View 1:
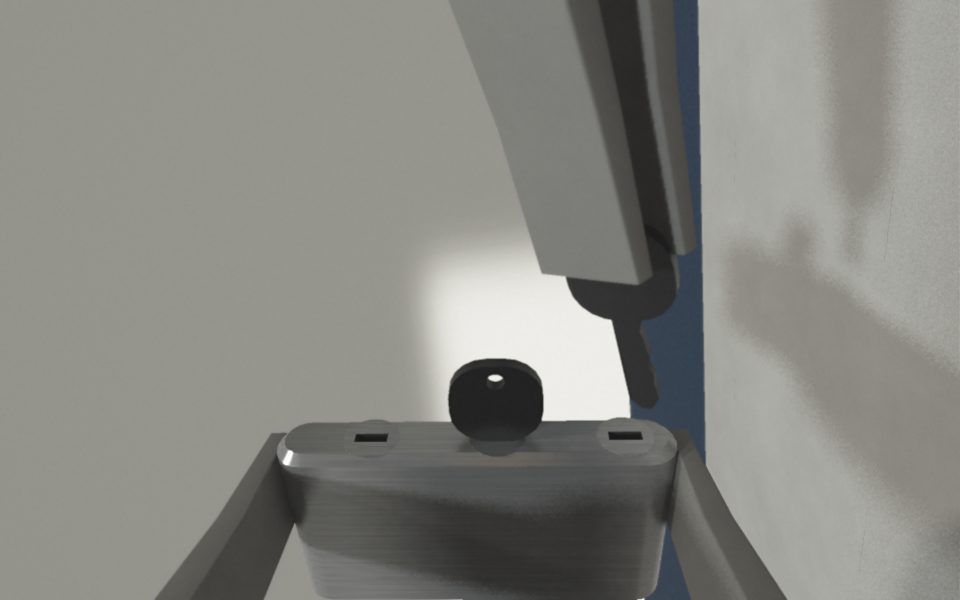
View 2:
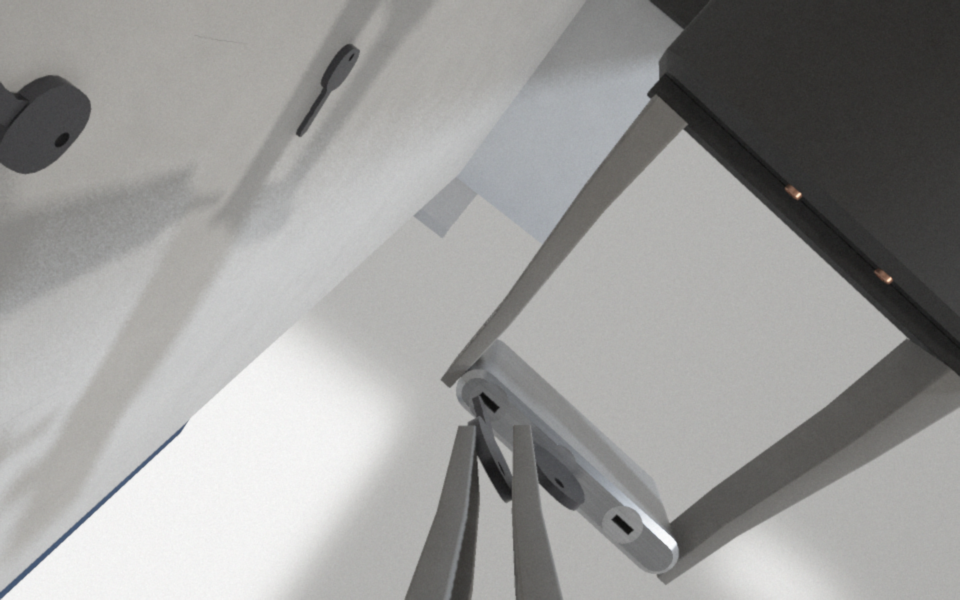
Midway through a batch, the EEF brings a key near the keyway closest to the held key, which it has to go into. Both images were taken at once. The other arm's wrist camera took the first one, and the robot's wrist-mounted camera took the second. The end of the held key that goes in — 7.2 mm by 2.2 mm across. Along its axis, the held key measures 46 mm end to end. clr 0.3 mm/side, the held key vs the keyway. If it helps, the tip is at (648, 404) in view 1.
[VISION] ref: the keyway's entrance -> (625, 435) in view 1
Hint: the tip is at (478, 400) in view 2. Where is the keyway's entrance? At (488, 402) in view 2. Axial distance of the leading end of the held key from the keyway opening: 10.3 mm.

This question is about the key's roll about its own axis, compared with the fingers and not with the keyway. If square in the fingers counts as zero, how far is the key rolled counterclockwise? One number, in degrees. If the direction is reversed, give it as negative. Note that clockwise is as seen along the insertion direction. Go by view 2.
24
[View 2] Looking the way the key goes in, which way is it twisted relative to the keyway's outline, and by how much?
Clockwise, 21°
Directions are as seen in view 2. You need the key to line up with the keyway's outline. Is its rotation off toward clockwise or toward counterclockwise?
It's off toward clockwise.
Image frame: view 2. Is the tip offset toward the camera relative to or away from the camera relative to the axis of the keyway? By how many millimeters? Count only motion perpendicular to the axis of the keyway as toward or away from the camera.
3 mm toward
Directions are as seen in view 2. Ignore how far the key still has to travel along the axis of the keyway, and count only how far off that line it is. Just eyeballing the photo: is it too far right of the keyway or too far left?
It's too far left.
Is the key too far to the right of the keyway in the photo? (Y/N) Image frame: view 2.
N
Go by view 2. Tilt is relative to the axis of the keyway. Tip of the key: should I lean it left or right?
Right.
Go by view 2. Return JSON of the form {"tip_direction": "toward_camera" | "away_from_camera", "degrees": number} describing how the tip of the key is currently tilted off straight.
{"tip_direction": "toward_camera", "degrees": 3}
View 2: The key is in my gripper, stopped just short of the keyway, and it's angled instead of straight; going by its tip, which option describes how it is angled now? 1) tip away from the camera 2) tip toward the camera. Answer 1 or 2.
2
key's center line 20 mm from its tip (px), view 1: (633, 335)
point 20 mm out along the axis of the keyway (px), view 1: (631, 365)
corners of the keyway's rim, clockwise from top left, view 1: (607, 431), (641, 431), (643, 439), (609, 440)
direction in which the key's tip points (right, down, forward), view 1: [0.28, 0.80, 0.53]
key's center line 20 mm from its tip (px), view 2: (485, 430)
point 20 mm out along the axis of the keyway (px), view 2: (481, 423)
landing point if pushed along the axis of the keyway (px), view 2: (482, 391)
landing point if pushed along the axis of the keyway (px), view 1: (644, 439)
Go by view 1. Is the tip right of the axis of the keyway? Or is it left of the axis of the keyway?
right
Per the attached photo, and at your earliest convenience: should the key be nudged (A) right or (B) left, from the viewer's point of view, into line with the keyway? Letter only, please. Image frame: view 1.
B
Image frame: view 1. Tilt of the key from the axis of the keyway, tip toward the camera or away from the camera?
away
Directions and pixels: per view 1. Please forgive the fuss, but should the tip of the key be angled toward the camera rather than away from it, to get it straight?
Yes
